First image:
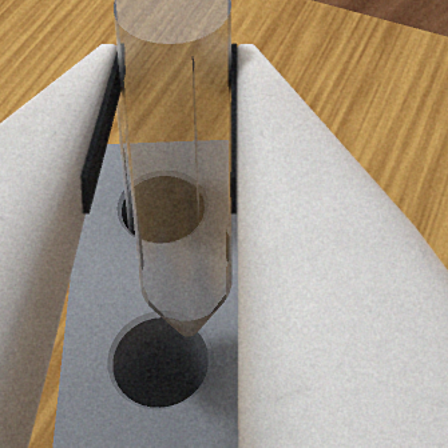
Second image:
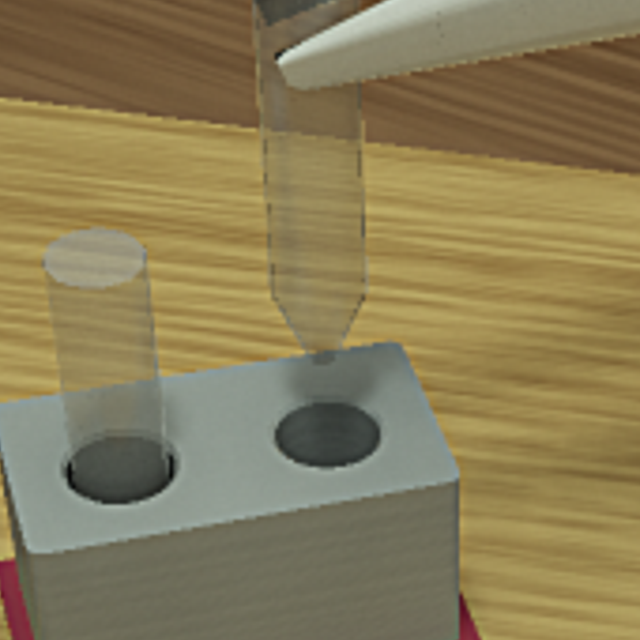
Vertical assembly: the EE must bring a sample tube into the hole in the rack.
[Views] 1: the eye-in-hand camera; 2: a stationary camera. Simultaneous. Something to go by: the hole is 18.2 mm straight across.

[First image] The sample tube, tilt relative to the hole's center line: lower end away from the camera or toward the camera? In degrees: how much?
0°
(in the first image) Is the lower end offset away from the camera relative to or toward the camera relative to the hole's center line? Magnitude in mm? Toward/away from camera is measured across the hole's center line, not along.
toward, 1.2 mm
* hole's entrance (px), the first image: (160, 358)
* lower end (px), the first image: (188, 326)
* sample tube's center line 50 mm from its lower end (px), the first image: (179, 138)
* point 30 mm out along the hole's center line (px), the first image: (152, 261)
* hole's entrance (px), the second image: (327, 431)
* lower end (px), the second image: (321, 358)
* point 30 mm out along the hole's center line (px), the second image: (321, 287)
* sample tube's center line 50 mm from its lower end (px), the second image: (310, 101)
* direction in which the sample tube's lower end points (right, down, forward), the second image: [-0.06, 0.69, 0.72]
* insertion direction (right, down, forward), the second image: [-0.06, 0.69, 0.72]
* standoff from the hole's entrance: 11.3 mm
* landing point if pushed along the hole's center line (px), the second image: (324, 410)
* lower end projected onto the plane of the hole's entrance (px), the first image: (190, 360)
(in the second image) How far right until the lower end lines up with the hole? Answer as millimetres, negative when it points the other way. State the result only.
0.4
